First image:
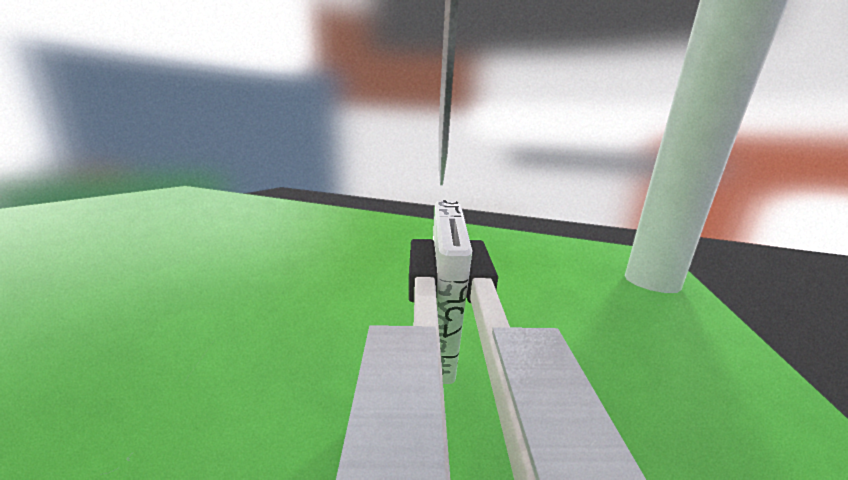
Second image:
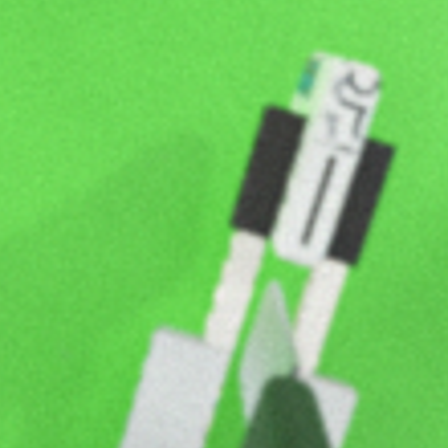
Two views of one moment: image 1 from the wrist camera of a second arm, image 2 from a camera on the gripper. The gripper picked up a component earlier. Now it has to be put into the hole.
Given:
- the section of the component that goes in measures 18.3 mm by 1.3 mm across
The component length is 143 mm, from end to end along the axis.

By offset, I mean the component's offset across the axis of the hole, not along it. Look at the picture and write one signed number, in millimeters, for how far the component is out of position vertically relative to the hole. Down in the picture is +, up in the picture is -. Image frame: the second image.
+18.5 mm

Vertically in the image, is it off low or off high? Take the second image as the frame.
Low

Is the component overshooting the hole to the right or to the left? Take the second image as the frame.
left
